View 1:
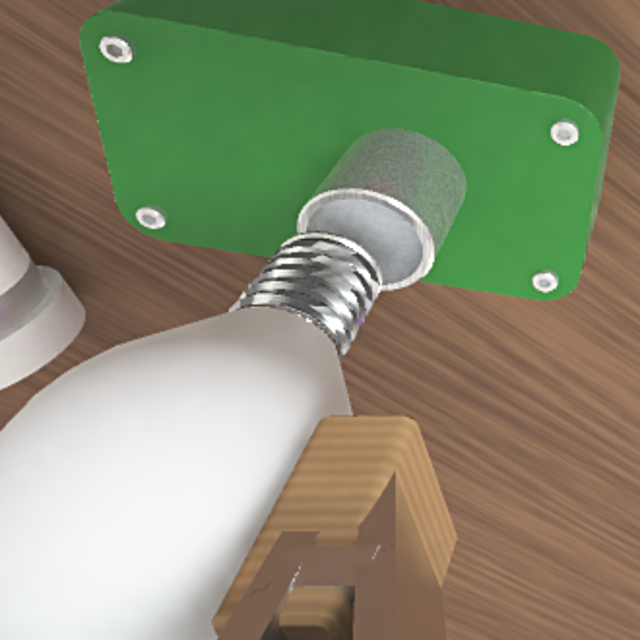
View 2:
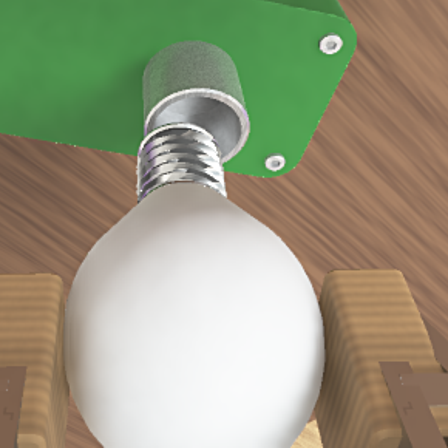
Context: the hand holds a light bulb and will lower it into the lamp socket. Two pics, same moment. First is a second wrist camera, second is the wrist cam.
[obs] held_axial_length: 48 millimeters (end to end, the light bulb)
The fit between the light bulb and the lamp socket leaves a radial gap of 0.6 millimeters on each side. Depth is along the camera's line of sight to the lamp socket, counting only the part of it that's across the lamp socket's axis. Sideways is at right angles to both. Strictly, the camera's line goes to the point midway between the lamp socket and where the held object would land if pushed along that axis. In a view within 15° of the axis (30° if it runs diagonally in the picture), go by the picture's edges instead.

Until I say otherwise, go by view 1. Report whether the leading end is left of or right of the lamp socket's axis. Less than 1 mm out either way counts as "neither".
left

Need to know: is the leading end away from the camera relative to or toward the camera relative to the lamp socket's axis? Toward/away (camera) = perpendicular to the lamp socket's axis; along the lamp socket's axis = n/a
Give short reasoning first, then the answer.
View 1: leading end at (332, 268), lamp socket at (365, 243)
View 2: leading end at (178, 152), lamp socket at (197, 132)
Let g be the gap along the axis, d the offset away from view 1's camera, and s the offset to the right in view 1
s ≈ -1.9 mm
In view 1 it looks 4.6 mm out along the axis: 0.73 g + 0.69 d + 0.01 s = 4.6
In view 2 it looks -3.5 mm across the axis (right is positive): -0.71 d + 0.7 s = -3.5
Solving: g = 3.4 mm, d = 3.1 mm
=> away
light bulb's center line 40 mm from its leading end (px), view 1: (127, 573)
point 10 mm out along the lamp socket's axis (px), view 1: (332, 296)
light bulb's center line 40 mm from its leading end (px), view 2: (195, 394)
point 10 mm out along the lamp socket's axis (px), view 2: (202, 174)
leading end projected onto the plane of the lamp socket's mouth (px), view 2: (177, 138)
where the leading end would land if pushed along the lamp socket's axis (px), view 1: (343, 251)
